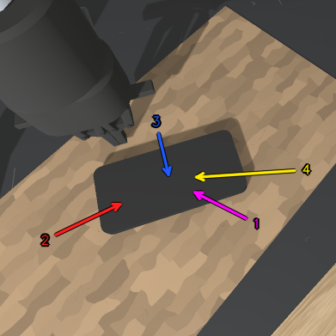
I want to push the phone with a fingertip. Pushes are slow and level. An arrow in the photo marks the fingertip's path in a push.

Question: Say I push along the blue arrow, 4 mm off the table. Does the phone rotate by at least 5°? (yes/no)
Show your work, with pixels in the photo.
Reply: The push goes from [158, 133] to [168, 174].
In the photo, it goes mostly down.
The center of mass is at [170, 179].
The push's line passes through the center of mass.
Pushing down, through the center of mass, slides it with almost no turn.
Answer: no
